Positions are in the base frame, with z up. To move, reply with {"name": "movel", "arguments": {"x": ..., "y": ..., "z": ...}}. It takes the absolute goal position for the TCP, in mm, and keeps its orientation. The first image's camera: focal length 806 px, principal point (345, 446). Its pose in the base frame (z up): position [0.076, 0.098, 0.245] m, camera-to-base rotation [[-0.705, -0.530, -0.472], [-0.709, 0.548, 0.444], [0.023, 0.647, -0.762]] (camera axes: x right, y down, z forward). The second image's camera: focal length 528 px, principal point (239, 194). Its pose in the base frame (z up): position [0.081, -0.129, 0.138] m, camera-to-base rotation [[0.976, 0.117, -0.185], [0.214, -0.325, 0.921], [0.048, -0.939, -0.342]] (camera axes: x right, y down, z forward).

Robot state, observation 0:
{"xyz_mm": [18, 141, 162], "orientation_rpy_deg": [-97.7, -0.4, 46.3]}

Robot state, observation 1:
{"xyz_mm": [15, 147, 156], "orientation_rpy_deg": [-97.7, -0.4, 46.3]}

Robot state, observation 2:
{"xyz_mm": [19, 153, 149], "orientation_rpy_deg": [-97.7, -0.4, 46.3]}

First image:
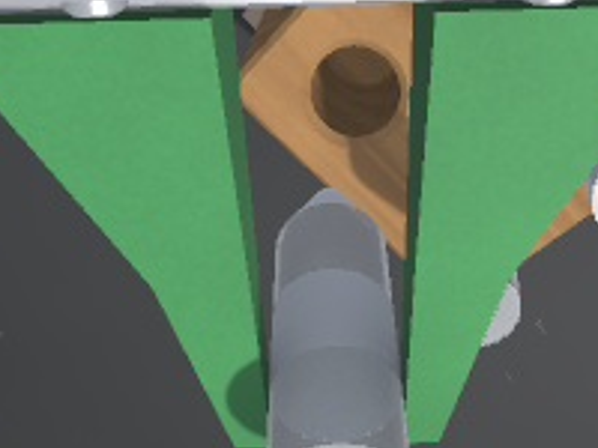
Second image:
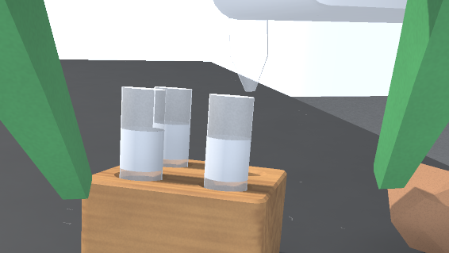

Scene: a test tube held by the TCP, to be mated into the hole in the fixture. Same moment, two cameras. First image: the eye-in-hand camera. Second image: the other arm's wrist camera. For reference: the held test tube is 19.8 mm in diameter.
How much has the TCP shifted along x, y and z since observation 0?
[1, 12, -13]
